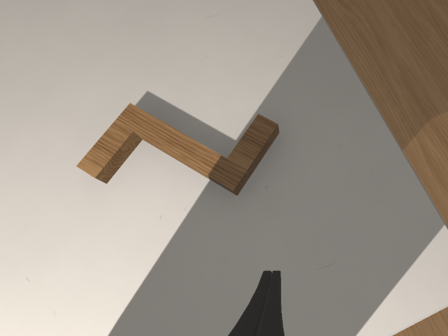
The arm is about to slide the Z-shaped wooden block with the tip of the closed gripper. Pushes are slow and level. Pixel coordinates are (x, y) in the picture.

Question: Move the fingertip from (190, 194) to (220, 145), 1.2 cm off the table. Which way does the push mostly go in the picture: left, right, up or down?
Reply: up

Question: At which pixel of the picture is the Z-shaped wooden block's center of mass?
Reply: (182, 148)

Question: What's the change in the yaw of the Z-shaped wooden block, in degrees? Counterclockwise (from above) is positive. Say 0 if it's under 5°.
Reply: 24
